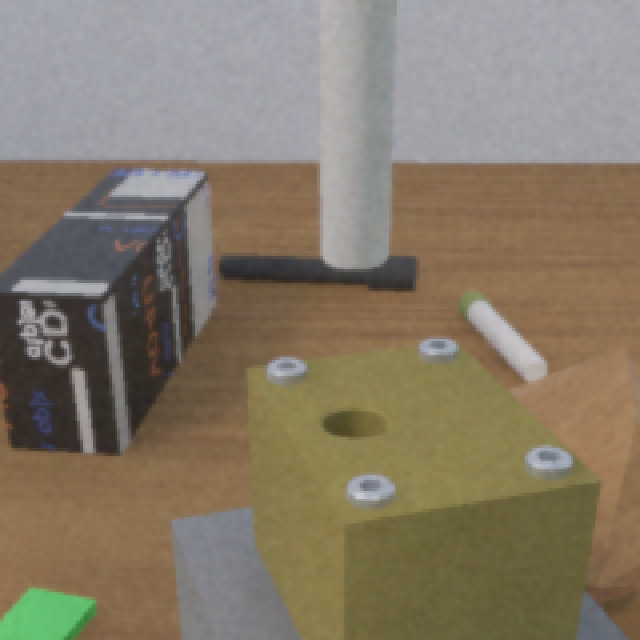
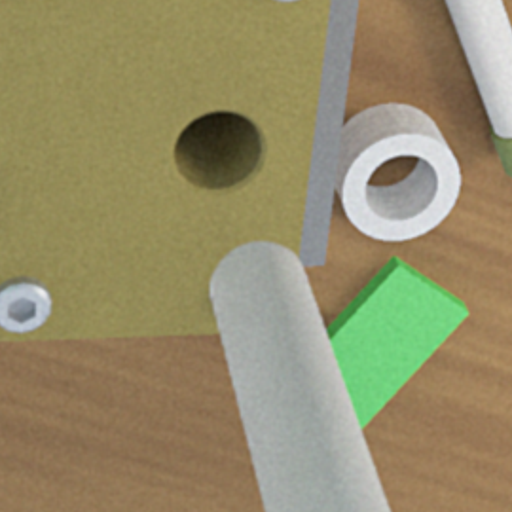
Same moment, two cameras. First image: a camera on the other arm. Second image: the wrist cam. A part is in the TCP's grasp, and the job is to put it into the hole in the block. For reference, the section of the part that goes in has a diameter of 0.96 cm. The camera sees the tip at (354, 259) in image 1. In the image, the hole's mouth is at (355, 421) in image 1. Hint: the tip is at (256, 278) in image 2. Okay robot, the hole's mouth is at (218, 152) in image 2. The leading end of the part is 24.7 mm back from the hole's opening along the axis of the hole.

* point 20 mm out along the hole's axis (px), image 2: (247, 247)
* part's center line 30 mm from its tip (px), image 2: (316, 478)
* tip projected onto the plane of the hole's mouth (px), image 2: (219, 158)

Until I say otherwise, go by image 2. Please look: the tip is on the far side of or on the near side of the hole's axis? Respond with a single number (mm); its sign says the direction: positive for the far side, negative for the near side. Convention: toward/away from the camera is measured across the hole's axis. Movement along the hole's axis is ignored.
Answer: 0.7
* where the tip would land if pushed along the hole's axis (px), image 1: (352, 419)
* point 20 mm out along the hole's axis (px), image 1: (356, 293)
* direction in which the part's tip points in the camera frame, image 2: [-0.23, -0.36, 0.90]
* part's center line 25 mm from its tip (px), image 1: (357, 64)

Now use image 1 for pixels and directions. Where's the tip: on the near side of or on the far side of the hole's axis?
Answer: far side

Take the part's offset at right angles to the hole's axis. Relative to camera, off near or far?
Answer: Far
